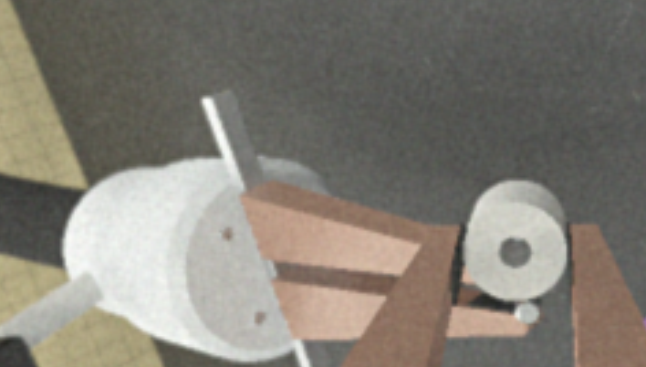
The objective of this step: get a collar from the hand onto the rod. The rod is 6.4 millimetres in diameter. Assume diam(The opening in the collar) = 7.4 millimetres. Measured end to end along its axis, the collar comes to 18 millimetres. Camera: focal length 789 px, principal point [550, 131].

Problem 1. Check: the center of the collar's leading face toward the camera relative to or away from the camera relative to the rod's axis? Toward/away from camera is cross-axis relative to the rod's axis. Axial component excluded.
Toward
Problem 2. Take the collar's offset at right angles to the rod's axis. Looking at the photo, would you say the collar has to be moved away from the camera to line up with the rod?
Yes
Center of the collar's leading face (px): [518, 225]
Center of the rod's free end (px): [528, 313]
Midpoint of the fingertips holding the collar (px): [516, 237]
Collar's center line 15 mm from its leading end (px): [515, 247]
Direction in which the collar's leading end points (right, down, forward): [0.00, -0.21, 0.98]
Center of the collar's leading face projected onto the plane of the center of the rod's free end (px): [517, 219]
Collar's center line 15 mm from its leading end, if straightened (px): [523, 247]
